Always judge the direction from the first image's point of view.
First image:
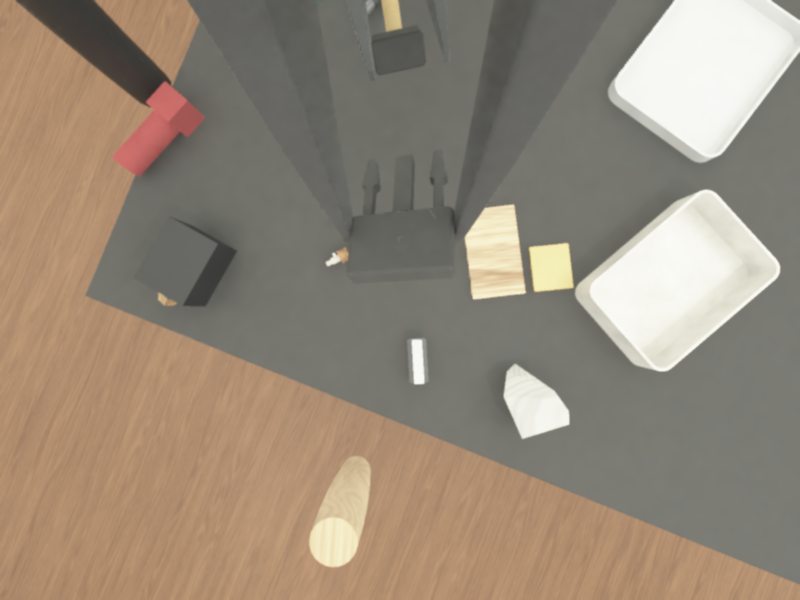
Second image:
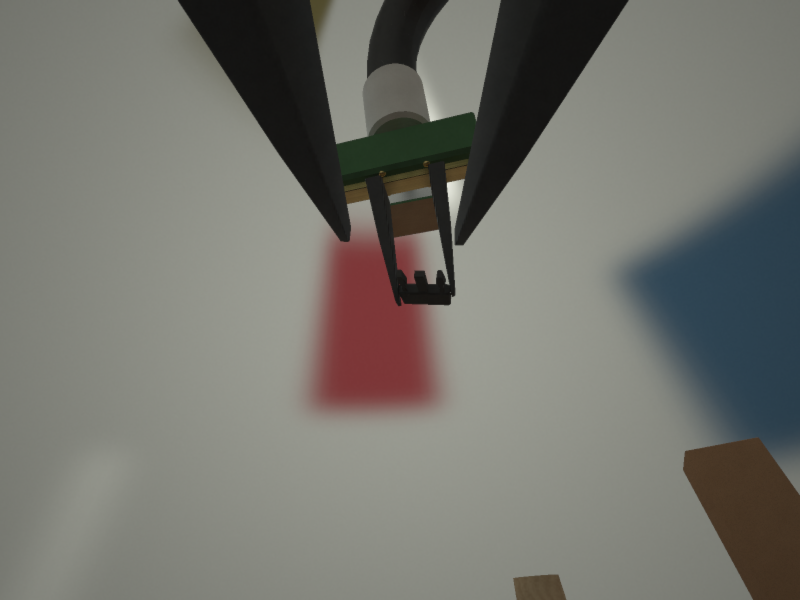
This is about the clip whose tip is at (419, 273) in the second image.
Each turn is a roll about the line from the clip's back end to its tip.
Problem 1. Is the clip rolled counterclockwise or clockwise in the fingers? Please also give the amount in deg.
Counterclockwise, 12°
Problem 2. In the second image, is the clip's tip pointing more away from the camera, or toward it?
Toward
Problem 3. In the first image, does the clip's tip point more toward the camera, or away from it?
Away
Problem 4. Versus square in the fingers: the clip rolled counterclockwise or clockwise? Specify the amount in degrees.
Counterclockwise, 12°
